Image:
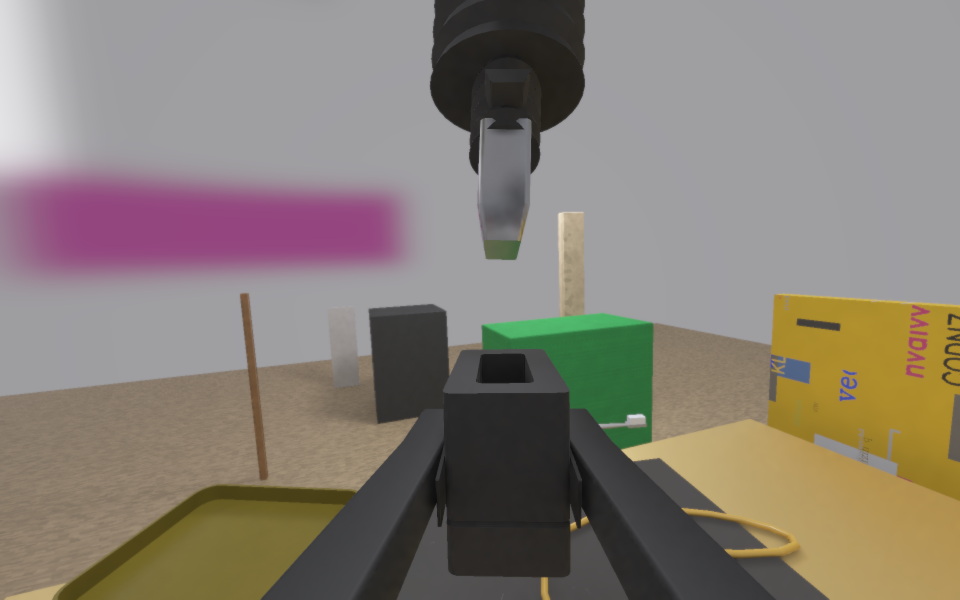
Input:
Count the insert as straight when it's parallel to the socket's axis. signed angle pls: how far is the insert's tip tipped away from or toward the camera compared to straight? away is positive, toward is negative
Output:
-10.4°

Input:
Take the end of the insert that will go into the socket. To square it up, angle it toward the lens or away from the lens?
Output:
Away from the lens

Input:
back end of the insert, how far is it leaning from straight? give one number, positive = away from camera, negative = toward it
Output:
+10.4°

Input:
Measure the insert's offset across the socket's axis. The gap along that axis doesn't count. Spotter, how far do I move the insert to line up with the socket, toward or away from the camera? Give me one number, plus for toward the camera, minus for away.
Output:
+6.5 mm

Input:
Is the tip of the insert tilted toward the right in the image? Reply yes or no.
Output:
no

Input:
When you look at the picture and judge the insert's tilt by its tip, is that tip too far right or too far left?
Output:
The tip is too far left.

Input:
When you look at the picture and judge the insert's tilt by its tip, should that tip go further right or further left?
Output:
The tip should go further right.
